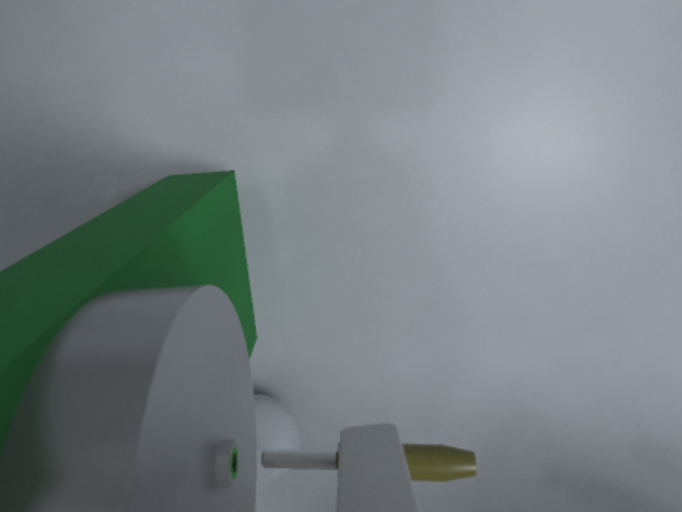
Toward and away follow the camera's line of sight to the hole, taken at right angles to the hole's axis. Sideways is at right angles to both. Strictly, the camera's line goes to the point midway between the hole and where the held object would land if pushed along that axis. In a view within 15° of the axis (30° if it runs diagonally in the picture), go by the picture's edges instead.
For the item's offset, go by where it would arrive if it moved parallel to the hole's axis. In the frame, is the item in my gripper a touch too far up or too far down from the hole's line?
up
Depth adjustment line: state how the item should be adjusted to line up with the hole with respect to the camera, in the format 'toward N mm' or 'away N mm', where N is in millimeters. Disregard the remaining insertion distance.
away 3.4 mm
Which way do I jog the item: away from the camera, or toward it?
away
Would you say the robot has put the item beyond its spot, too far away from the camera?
No
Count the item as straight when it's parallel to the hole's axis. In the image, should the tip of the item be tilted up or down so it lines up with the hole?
down
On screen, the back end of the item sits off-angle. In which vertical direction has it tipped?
Down
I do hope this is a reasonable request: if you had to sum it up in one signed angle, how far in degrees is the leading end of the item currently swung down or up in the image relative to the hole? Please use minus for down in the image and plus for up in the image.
+3°
